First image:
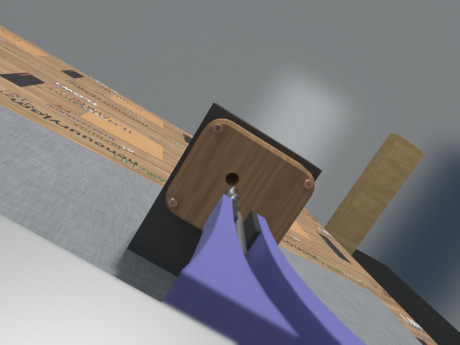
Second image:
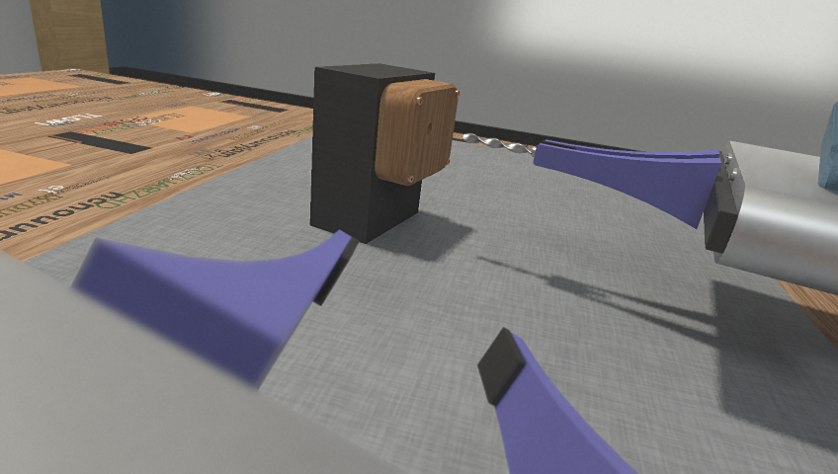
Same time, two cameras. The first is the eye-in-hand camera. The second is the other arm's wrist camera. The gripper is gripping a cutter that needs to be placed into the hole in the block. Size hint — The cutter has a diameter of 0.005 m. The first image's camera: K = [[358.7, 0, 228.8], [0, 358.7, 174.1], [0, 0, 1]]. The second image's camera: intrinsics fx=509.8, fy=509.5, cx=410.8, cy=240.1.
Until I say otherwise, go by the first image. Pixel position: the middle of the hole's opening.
(232, 179)
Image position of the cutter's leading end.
(232, 189)
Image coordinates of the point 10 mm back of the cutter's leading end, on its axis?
(232, 195)
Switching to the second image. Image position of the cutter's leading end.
(464, 136)
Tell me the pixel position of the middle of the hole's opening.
(429, 129)
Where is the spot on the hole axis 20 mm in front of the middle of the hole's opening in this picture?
(463, 136)
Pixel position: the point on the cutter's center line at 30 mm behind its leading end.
(518, 148)
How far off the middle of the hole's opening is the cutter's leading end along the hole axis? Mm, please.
20.5 mm
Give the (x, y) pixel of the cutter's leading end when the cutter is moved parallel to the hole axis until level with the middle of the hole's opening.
(429, 129)
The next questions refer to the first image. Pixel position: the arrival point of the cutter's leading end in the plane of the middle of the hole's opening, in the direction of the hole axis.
(232, 179)
